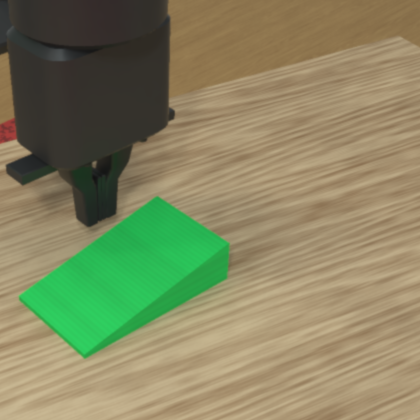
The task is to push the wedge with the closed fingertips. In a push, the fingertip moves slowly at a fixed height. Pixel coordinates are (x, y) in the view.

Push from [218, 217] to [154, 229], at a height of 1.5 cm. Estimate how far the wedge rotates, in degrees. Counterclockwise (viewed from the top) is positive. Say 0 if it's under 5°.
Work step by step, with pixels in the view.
In the view, it goes mostly left.
The center of mass is at [141, 268]. Projected to the push's height, it's at [141, 256].
The push's line passes above the center of mass.
Pushing left, above the center of mass, turns it counterclockwise.
Answer: 12
